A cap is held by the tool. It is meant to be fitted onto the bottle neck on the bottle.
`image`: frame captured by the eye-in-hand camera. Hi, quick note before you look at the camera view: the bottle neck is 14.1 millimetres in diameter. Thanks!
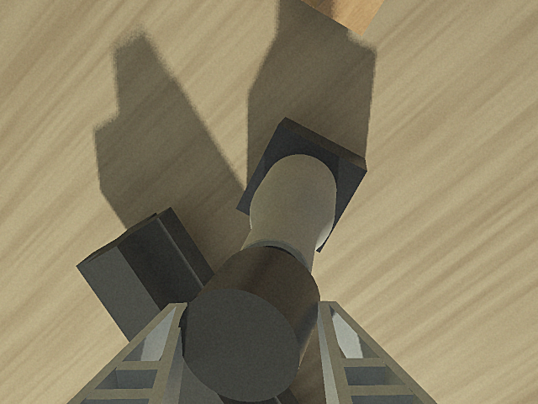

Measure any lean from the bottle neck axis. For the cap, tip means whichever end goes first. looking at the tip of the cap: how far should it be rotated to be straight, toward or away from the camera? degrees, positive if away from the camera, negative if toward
+5°

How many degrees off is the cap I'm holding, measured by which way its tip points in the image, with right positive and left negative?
7°

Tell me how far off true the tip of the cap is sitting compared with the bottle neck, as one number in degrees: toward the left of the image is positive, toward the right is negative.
-7°

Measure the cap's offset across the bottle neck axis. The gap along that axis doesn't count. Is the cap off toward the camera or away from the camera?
away from the camera
